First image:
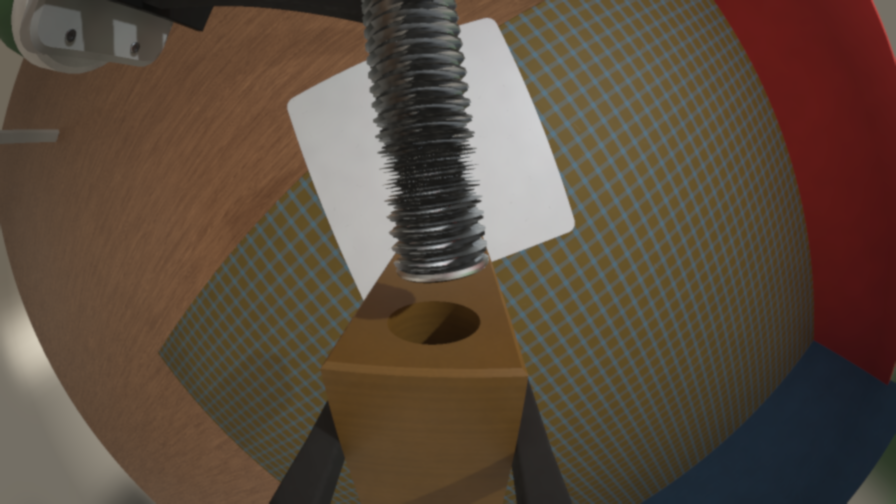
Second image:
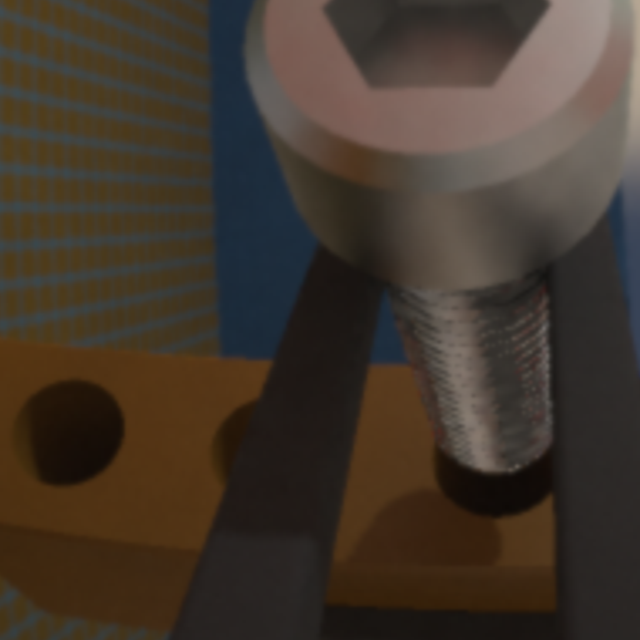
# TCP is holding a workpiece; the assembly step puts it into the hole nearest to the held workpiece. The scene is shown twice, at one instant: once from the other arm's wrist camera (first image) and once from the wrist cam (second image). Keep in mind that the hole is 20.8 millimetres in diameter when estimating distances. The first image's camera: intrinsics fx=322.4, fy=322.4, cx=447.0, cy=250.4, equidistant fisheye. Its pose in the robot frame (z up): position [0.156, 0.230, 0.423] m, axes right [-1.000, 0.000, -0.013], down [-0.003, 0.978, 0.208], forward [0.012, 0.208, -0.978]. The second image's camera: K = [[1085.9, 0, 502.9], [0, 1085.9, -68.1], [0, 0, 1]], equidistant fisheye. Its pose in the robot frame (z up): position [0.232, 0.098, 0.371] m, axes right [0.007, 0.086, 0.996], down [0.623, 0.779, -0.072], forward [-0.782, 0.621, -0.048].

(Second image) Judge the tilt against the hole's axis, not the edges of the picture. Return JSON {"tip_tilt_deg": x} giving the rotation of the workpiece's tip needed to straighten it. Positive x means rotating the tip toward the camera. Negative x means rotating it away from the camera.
{"tip_tilt_deg": 7.0}
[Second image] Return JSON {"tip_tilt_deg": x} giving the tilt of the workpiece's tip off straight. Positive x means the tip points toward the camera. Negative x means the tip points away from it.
{"tip_tilt_deg": -7.0}
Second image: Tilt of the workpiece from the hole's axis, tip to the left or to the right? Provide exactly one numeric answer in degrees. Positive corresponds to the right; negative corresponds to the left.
1.5
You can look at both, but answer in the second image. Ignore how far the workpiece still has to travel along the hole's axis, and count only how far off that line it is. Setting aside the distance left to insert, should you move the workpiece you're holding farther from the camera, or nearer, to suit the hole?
Nearer
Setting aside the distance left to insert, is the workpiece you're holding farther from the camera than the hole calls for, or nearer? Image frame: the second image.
Farther
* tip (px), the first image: (442, 267)
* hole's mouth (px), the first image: (433, 320)
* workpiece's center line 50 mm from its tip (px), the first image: (412, 32)
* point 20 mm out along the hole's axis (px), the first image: (432, 231)
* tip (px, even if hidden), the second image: (495, 413)
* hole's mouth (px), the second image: (497, 458)
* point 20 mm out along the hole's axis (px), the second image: (493, 403)
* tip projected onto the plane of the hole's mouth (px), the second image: (497, 447)
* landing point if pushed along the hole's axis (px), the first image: (443, 320)
